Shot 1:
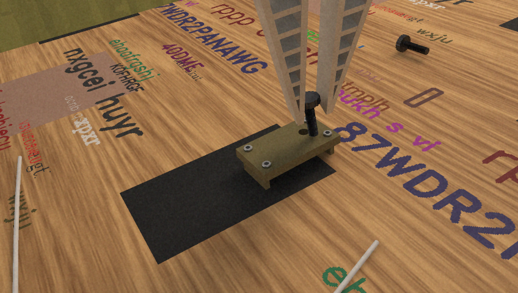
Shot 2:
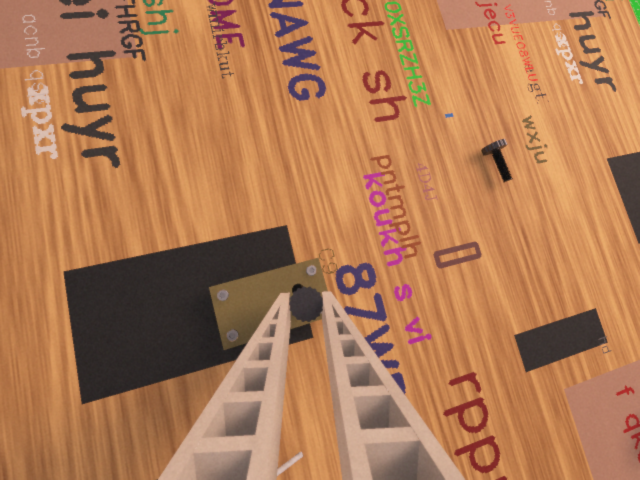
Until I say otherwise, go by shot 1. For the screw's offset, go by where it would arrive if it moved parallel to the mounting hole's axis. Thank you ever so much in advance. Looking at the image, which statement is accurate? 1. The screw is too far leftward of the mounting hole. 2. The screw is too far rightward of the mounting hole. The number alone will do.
2

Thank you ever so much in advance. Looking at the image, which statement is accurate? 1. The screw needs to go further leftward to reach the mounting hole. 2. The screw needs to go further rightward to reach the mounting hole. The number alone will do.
1

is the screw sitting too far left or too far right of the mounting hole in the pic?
too far right

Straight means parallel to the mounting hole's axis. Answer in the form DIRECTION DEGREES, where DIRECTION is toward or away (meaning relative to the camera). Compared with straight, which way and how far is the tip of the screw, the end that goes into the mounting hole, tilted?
toward 3

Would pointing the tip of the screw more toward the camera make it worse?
Yes

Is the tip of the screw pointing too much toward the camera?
Yes

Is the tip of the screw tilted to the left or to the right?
The tip is tilted to the right.

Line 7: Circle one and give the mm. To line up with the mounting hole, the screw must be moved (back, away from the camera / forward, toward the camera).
Back, away from the camera, 5.9 mm

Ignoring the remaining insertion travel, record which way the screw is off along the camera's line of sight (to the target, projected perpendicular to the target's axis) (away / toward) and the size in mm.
Toward, 5.9 mm

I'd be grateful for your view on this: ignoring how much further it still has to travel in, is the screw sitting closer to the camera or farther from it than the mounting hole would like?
closer
